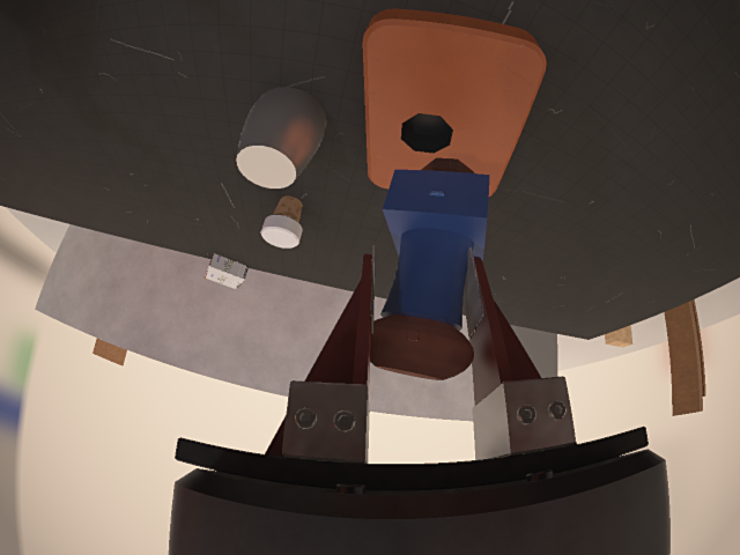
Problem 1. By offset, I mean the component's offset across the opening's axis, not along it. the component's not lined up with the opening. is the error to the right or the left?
to the right
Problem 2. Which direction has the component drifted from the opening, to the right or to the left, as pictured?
It has drifted to the right.
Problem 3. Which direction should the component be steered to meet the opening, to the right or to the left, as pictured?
It should be steered to the left.
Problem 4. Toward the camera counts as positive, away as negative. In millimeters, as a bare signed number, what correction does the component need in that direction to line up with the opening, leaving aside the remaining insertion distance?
3.6
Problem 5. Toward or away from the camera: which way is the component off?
Away from the camera
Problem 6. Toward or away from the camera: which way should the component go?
Toward the camera
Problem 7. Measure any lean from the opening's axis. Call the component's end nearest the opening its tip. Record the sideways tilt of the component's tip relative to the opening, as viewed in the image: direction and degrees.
Right, 7°
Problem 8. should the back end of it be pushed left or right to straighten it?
right
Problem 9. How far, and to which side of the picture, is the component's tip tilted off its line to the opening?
7° to the right
